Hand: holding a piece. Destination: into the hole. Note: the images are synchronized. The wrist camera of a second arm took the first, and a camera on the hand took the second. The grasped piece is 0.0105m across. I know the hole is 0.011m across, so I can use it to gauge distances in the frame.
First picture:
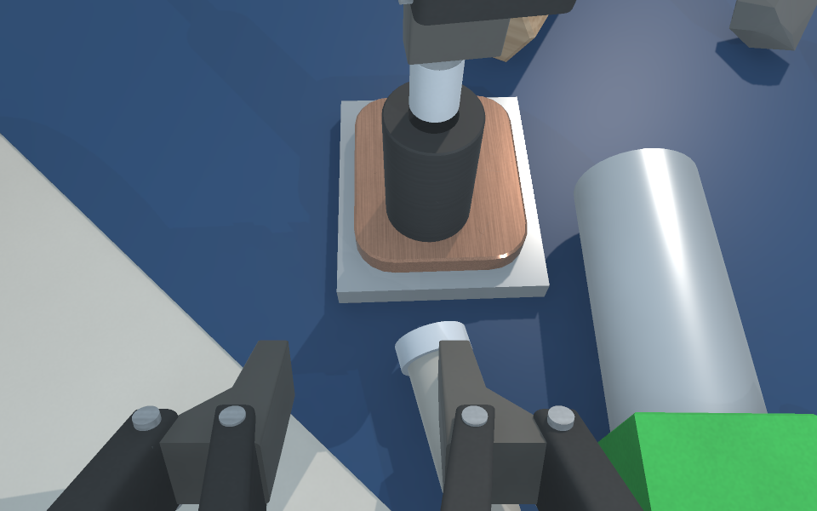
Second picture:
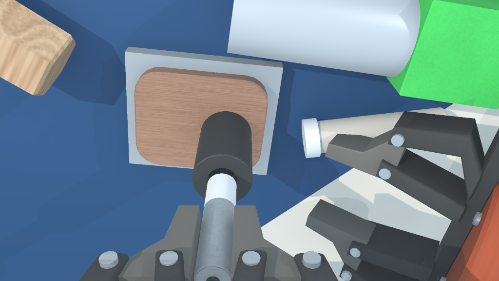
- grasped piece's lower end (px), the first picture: [434, 104]
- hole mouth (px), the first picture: [433, 113]
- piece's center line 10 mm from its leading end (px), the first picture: [436, 68]
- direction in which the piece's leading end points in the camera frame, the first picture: [-0.01, 0.50, 0.86]
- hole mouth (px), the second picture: [222, 180]
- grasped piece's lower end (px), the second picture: [222, 184]
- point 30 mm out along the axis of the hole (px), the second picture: [217, 238]
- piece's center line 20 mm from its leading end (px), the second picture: [218, 221]
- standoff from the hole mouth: 0.003 m
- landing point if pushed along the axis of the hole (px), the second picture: [222, 180]
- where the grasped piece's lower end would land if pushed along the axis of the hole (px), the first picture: [433, 113]
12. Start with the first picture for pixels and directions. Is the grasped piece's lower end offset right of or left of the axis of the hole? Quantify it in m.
0.000 m
